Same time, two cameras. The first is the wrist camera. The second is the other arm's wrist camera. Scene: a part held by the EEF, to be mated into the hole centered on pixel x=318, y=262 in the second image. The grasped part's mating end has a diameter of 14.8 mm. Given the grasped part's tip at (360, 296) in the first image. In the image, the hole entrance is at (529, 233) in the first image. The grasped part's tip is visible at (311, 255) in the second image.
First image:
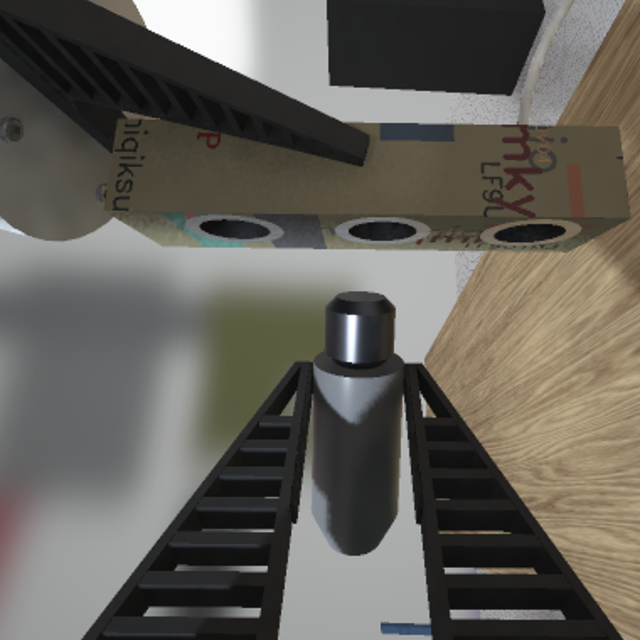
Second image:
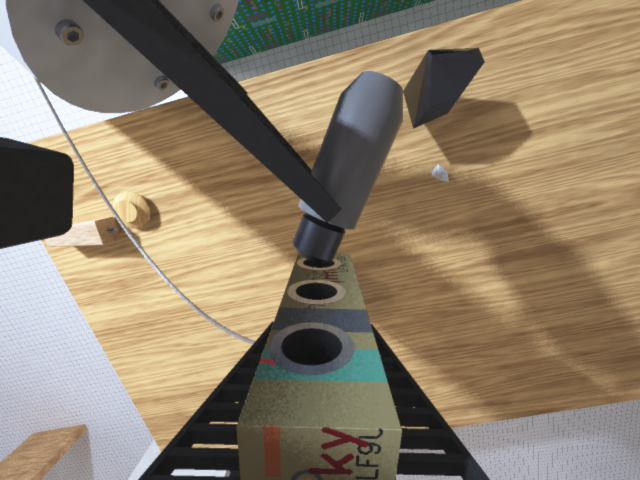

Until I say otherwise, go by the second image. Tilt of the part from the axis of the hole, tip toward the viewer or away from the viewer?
Away

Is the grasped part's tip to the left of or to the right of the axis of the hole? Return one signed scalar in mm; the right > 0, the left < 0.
-3.2

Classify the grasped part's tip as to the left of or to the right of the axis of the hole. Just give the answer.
Left

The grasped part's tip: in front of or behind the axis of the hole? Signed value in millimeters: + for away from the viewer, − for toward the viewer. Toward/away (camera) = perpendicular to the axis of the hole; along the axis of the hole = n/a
-37.1

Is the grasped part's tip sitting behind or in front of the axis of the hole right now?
In front

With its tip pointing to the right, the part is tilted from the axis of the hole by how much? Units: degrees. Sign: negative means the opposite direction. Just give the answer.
-21

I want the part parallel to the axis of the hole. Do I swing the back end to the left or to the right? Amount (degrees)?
Left, 21 degrees
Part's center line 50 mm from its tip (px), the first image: (354, 516)
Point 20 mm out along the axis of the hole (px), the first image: (536, 324)
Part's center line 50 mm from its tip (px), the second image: (375, 99)
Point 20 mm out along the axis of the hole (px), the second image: (319, 221)
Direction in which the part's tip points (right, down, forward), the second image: [-0.38, 0.89, 0.27]
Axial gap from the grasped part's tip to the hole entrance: 14.7 mm
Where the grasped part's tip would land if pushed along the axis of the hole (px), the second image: (310, 296)
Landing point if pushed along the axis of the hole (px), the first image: (361, 228)

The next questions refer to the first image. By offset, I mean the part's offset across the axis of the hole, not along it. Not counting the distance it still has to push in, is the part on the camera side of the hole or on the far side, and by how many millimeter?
On the camera side, 9.0 mm.

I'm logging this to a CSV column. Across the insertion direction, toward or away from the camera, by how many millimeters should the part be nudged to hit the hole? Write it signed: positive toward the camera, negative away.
-9.0
